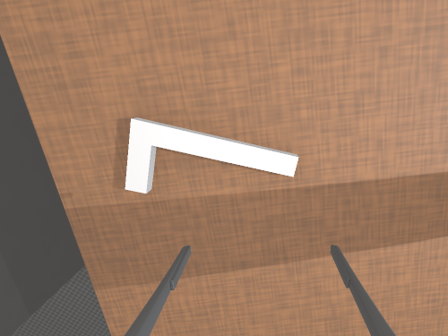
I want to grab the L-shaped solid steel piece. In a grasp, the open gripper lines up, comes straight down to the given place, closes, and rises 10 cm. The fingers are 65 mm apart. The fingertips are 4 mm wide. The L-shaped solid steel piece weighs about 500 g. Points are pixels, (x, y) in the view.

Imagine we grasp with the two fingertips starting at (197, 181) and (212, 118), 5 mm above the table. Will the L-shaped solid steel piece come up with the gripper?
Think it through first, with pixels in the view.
Way in: clear.
The fingers overlap it by 10 mm from their tips.
Width at the pads: 20 mm
Once gripped, the pads press on it head-on.
Weight: about 500 g
Center of mass: (198, 152), 9 mm horizontally from the middle of where it's gripped
The pads can hold that.
Answer: Yes.
